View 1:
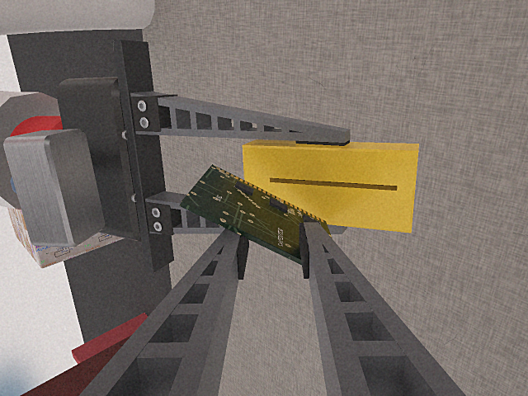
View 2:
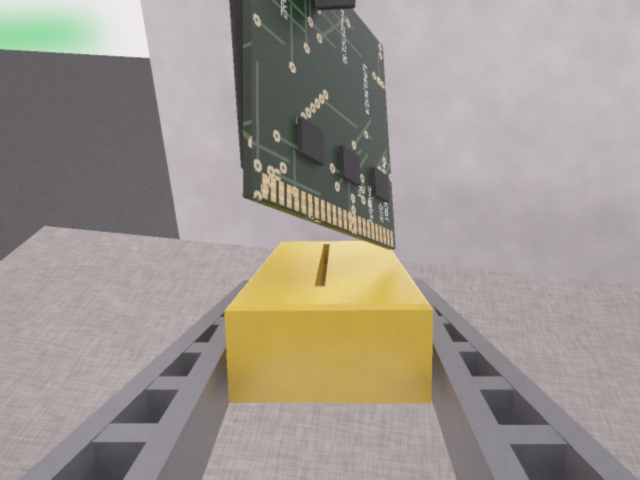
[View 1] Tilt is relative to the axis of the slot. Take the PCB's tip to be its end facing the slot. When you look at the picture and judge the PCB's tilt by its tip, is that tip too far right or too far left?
The tip is too far left.
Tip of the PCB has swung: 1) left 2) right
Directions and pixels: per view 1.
1
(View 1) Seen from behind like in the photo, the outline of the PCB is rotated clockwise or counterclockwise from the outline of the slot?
clockwise
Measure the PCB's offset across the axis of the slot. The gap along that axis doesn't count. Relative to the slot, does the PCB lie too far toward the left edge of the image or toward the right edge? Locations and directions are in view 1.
It lies too far toward the left edge.
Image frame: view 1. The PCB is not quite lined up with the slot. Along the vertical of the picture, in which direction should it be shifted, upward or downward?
Upward
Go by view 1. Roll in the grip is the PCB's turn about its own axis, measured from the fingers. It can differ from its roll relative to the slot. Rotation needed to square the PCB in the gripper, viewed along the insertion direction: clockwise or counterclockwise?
Counterclockwise
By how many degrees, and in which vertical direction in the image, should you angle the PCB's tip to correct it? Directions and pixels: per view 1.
2.4° up
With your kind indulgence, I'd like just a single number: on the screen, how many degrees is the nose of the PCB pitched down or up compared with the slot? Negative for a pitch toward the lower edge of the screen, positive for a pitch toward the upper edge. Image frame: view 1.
-2.4°
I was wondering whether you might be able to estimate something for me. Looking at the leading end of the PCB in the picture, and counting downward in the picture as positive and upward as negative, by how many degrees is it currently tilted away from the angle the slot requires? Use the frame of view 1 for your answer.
+2.4°
